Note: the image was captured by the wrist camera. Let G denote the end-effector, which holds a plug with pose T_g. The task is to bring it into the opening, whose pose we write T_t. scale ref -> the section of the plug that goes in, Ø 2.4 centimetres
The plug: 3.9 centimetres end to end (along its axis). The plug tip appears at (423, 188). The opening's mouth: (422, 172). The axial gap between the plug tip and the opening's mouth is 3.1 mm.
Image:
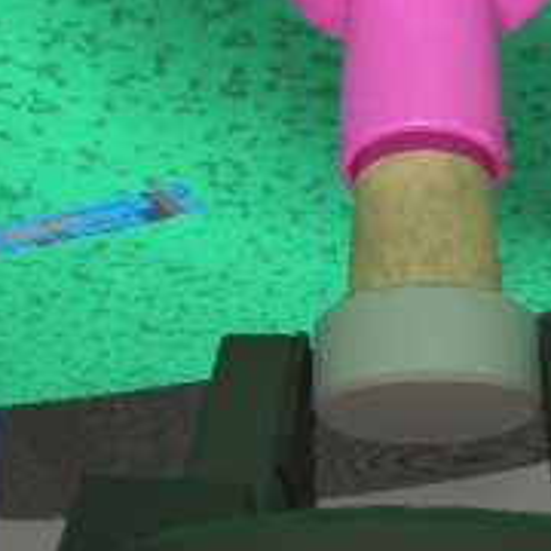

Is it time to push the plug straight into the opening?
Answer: Yes. It's lined up and straight, so push it straight in.
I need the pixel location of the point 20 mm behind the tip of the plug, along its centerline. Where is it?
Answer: (425, 298)
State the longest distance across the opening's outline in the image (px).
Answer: 146
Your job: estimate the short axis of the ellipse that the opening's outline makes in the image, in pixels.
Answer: 78
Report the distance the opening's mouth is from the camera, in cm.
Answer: 15.2 cm
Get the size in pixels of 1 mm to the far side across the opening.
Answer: 3.2
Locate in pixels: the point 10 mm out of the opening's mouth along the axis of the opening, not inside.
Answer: (423, 224)
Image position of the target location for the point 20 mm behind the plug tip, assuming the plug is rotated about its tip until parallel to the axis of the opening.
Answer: (425, 298)
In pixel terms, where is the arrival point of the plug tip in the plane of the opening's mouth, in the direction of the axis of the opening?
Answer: (422, 172)
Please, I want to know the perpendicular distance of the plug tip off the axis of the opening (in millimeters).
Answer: 0.2
